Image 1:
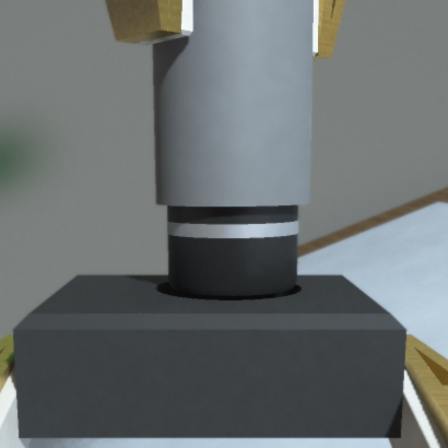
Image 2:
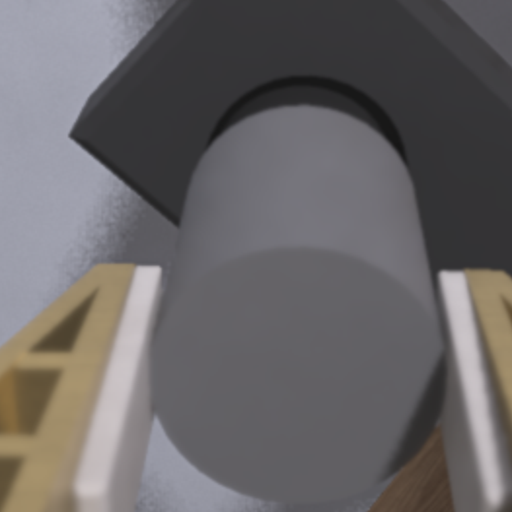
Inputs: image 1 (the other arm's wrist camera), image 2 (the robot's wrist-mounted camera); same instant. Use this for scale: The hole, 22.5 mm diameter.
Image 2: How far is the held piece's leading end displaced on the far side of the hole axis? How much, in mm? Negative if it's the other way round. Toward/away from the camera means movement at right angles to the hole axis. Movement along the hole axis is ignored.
-1
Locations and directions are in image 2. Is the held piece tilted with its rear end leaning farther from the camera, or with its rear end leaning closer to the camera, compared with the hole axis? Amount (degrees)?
1 degree farther
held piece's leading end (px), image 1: [232, 285]
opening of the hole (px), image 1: [228, 287]
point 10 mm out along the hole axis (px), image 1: [228, 222]
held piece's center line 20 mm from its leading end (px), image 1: [232, 152]
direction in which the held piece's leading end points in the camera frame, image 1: [0.01, 0.98, 0.19]
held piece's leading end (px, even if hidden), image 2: [301, 169]
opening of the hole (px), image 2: [305, 173]
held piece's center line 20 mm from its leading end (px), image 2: [300, 245]
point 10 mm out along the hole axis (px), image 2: [304, 208]
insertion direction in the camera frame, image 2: [0.02, -0.41, 0.91]
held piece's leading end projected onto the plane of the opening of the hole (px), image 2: [301, 168]
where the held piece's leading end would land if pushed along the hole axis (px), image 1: [232, 287]
